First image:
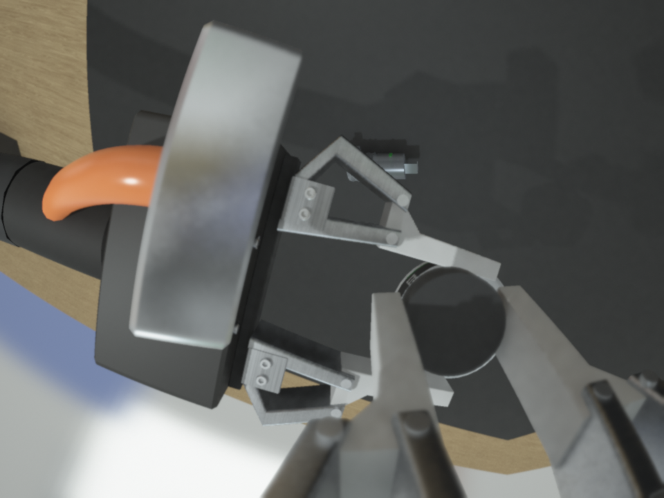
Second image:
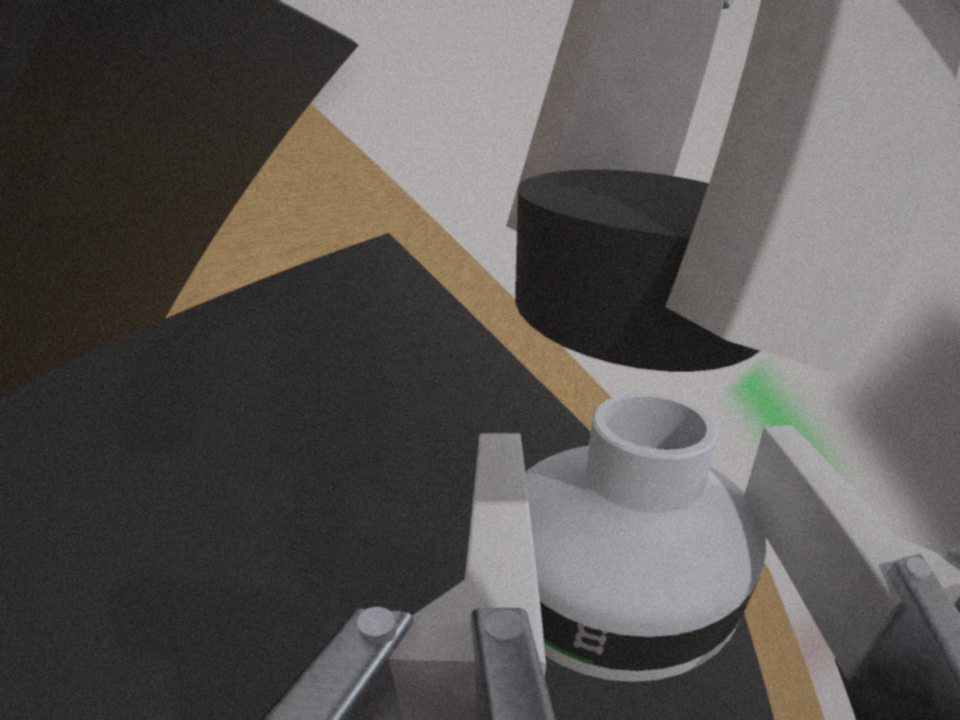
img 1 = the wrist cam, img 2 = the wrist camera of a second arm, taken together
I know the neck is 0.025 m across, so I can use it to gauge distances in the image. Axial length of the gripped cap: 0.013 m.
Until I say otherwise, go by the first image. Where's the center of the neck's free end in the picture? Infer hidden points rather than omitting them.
(474, 341)

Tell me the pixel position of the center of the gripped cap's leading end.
(446, 314)

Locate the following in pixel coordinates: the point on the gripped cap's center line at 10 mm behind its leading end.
(453, 323)

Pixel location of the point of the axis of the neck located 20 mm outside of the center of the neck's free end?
(493, 359)

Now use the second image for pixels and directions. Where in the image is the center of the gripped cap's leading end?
(643, 305)

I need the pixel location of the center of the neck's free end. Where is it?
(655, 421)

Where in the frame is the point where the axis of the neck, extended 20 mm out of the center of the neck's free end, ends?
(670, 323)

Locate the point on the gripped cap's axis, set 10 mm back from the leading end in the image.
(654, 222)

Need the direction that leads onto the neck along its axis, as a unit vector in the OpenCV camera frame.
[0.00, 0.92, 0.40]

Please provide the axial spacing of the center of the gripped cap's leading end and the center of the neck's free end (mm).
33

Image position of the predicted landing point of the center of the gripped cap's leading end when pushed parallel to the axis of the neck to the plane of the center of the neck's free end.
(612, 524)

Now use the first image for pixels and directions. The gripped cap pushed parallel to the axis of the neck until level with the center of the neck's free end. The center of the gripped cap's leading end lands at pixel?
(422, 290)

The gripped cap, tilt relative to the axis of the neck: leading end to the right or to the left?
right

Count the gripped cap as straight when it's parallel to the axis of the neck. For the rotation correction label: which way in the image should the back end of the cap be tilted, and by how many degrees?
Right, 6°

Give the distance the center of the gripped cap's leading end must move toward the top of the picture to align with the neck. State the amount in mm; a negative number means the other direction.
-22

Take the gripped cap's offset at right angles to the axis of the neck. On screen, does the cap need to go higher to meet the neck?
No

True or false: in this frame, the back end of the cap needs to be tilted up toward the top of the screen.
False
